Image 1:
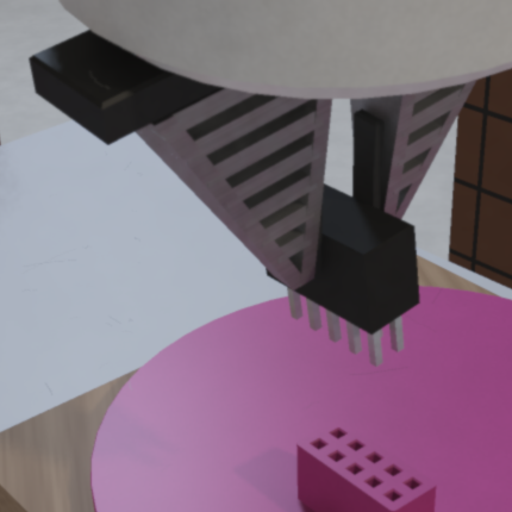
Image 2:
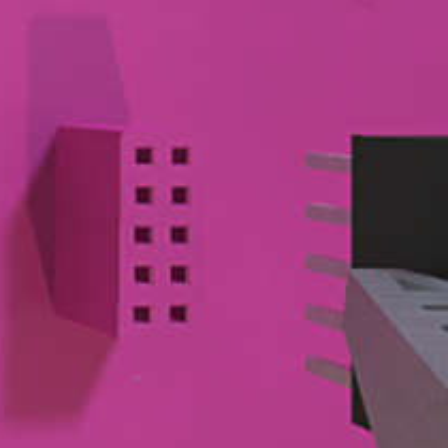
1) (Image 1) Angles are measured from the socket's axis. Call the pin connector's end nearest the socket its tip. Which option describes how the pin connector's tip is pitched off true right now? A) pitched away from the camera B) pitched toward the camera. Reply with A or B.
A
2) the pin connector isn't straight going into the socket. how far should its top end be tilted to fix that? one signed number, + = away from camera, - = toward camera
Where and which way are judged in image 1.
+5°
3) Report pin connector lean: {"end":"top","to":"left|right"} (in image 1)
{"end":"top","to":"left"}
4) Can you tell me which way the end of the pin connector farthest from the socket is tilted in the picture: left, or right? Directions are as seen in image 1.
Left
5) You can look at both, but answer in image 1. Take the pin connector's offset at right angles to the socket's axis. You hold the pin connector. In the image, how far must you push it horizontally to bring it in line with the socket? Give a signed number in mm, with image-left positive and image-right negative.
-3.8 mm
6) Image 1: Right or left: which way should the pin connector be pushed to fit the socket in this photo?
It should be pushed to the right.
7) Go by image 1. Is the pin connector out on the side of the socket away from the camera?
No
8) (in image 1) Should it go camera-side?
No.
